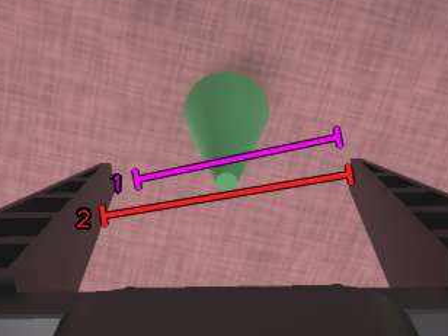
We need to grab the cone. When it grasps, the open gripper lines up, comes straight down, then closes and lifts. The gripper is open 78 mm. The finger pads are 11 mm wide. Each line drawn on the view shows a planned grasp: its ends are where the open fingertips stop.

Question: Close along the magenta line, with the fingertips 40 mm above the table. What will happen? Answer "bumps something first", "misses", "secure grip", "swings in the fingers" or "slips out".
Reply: secure grip
